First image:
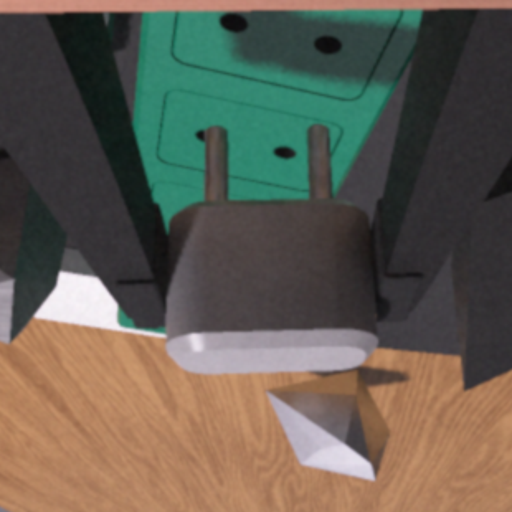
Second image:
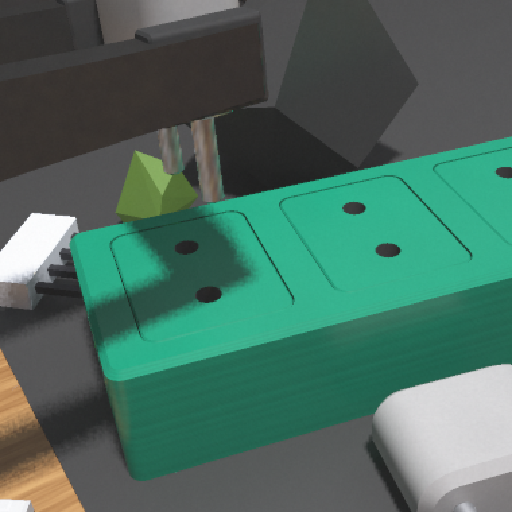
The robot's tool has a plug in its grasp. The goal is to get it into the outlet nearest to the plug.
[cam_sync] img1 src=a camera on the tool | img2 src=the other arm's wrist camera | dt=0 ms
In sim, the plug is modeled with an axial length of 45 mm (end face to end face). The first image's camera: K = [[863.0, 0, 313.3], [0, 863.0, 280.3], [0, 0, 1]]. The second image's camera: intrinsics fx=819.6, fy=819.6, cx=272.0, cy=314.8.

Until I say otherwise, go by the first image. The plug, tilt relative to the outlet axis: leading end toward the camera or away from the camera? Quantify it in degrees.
Toward, 1°
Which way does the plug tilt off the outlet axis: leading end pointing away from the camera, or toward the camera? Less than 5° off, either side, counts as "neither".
neither
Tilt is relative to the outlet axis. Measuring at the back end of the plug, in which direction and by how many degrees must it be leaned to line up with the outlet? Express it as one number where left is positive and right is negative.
+8°
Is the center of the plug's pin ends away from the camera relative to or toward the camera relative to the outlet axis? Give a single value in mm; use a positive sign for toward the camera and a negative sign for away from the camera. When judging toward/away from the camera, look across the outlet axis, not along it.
-1.5
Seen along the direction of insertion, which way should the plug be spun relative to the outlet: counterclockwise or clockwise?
It should be spun clockwise.
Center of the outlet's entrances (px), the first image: (281, 34)
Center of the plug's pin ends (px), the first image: (267, 129)
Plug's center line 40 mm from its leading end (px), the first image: (272, 331)
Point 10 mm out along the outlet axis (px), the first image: (275, 75)
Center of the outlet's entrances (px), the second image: (197, 270)
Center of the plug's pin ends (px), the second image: (192, 185)
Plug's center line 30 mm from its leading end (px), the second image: (169, 36)
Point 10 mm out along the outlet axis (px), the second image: (192, 232)
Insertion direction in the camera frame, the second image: [0.05, 0.77, 0.64]
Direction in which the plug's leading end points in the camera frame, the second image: [0.09, 0.84, 0.53]
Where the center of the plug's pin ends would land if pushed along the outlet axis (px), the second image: (203, 268)
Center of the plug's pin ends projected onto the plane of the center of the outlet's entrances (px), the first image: (279, 38)
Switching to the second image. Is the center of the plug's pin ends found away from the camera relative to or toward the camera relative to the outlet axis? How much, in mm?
Away, 0.2 mm
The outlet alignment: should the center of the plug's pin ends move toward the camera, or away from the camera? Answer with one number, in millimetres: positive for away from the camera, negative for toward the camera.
-0.2
